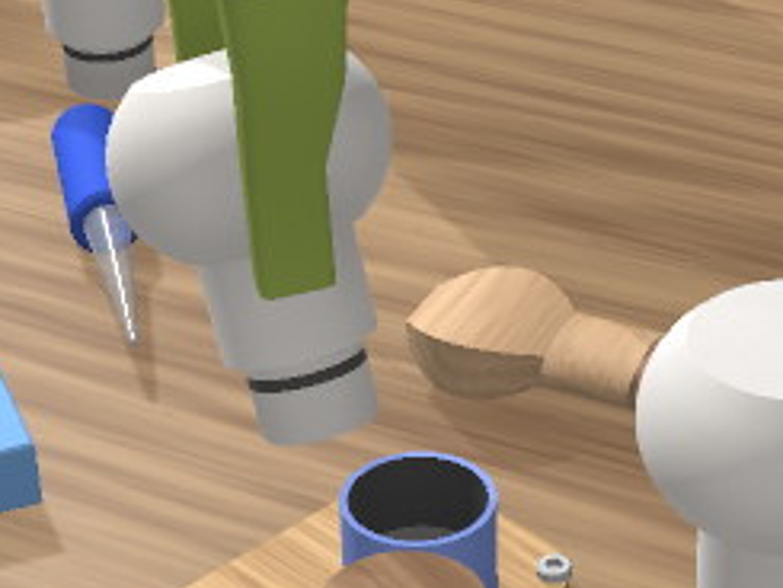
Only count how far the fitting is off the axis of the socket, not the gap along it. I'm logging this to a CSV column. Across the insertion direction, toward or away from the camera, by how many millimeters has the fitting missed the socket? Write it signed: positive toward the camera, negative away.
-16.7
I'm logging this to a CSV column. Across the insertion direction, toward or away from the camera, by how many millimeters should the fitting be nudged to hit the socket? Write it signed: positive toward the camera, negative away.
16.7
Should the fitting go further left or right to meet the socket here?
right
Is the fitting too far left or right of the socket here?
left
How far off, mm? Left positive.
15.6 mm
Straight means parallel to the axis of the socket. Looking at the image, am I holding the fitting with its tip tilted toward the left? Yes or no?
No
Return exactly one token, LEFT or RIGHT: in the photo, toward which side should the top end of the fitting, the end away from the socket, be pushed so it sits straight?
RIGHT
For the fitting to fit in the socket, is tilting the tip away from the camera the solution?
Yes
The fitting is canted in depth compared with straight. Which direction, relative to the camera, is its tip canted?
Toward the camera
